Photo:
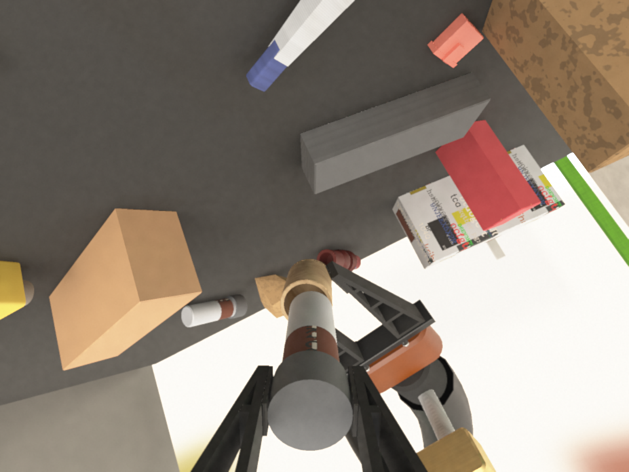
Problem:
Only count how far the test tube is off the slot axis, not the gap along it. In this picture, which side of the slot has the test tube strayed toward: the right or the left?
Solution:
It has strayed toward the right.
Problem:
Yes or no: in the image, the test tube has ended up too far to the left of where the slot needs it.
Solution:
No
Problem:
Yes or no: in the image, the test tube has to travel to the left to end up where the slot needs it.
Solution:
Yes
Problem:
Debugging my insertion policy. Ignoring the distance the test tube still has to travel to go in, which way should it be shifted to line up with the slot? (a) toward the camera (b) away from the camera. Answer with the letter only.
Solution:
a
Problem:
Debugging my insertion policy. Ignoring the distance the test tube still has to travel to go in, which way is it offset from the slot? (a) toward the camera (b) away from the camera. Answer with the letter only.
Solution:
b
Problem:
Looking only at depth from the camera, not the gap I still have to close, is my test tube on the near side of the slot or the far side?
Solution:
It's on the far side.
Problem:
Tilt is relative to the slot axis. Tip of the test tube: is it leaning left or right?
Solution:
Left.
